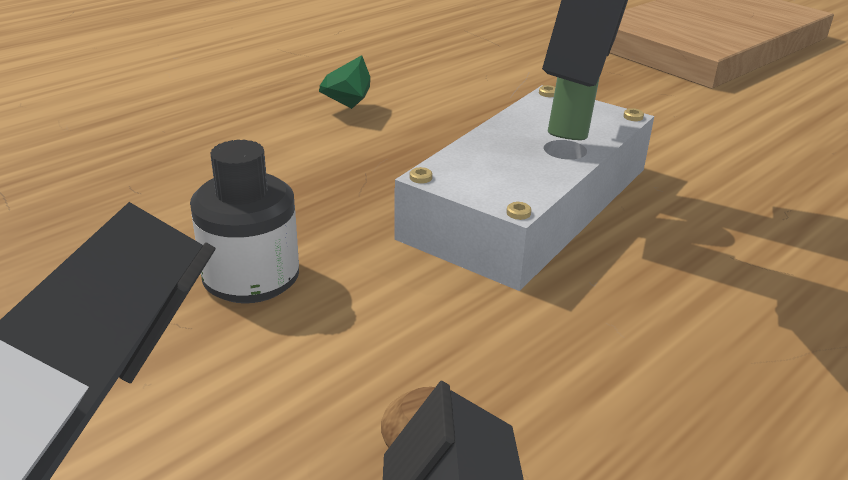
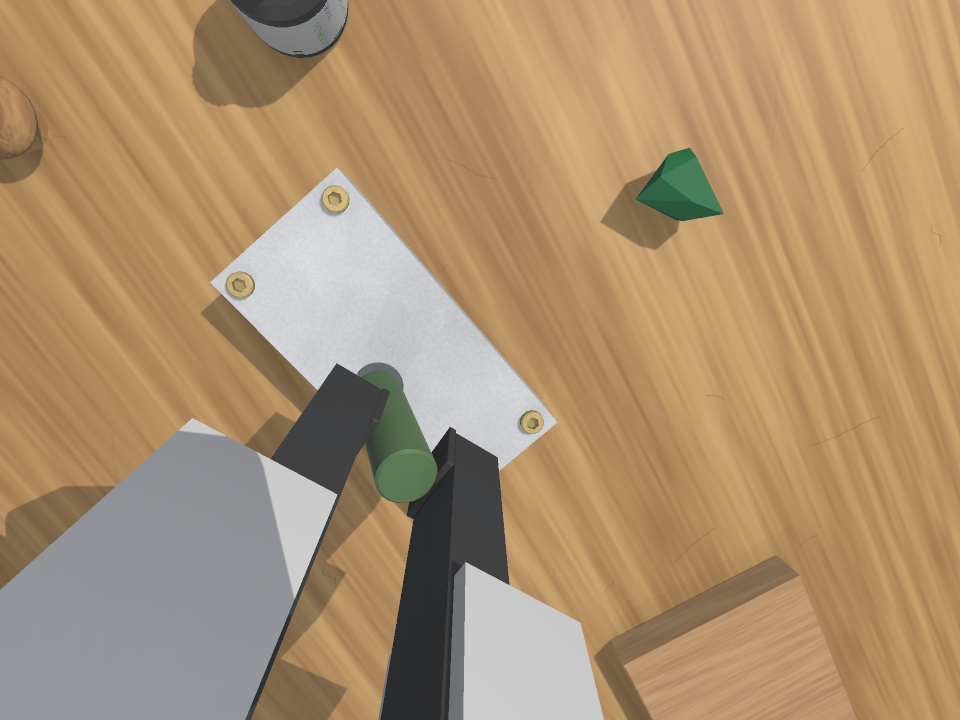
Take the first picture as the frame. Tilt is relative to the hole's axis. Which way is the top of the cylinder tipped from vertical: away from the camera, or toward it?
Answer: away

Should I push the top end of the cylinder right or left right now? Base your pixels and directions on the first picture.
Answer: Left

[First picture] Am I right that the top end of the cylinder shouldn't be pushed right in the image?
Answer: Yes
